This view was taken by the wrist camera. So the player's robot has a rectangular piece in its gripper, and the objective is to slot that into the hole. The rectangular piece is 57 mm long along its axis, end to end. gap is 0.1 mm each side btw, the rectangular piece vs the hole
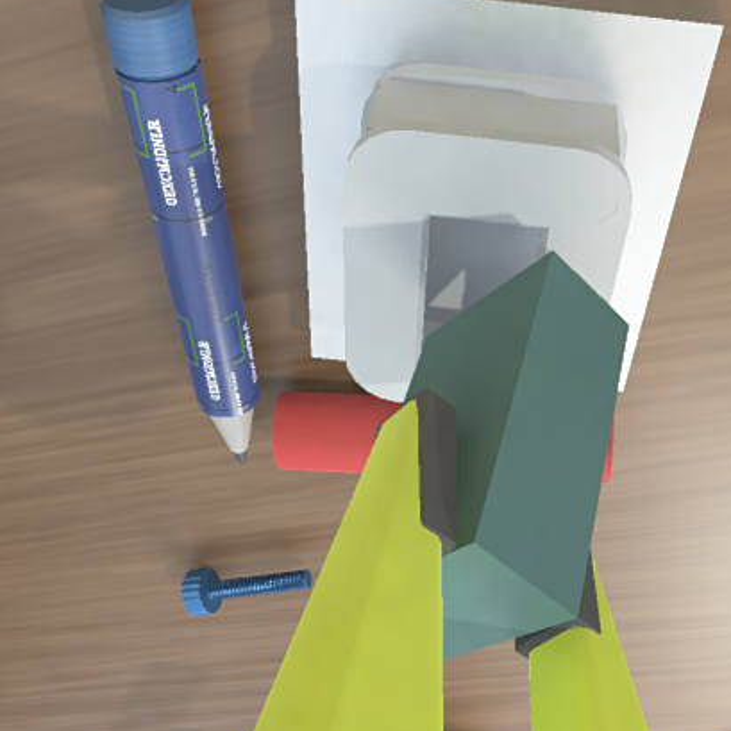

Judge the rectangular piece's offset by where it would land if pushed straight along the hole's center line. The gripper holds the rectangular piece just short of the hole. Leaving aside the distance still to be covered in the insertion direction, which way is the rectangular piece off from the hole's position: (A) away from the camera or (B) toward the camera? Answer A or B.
B

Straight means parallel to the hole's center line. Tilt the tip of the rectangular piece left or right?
Left

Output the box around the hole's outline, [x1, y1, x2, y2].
[419, 219, 542, 372]

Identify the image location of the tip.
(524,330)

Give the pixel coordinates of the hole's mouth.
(477,301)

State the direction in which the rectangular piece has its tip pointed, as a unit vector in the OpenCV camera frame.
[0.23, -0.77, 0.59]

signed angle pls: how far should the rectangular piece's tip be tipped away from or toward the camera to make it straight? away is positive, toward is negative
+5°

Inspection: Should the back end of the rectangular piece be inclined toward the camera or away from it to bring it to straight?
The back end should be inclined 5° toward the camera.

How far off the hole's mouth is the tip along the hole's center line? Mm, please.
9 mm

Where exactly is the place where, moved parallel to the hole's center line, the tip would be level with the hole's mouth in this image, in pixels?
(526,299)

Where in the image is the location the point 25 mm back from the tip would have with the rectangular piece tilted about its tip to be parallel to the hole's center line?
(519,430)

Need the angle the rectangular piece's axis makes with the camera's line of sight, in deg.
44

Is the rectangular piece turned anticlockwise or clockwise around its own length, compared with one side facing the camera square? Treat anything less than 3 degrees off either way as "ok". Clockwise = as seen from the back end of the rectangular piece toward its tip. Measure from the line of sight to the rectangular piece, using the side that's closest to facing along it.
Clockwise

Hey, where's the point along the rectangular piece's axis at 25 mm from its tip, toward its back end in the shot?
(495,437)

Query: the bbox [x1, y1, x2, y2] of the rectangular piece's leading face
[426, 249, 630, 397]

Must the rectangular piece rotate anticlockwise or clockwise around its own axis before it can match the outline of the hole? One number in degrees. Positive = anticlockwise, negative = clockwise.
39

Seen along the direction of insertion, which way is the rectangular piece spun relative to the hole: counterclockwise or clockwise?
It's spun clockwise.
